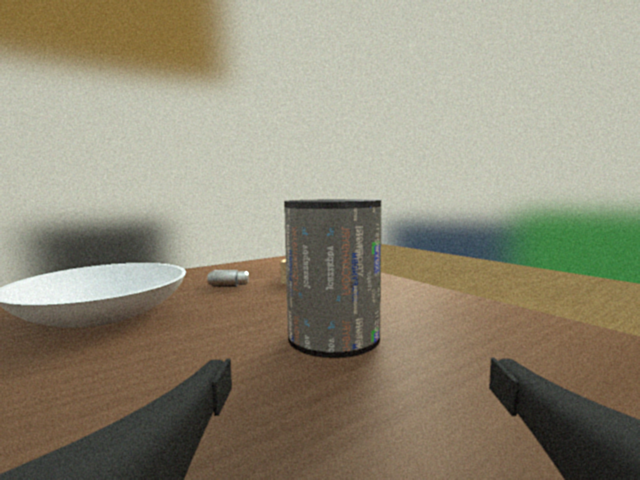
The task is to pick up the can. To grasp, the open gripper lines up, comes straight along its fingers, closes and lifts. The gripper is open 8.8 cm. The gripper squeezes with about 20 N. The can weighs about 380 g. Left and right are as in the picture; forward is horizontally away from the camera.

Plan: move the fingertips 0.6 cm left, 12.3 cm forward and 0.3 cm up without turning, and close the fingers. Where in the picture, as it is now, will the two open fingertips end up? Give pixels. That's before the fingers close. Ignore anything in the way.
(267, 278) and (396, 277)

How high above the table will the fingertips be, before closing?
5.8 cm

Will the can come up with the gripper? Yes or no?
No
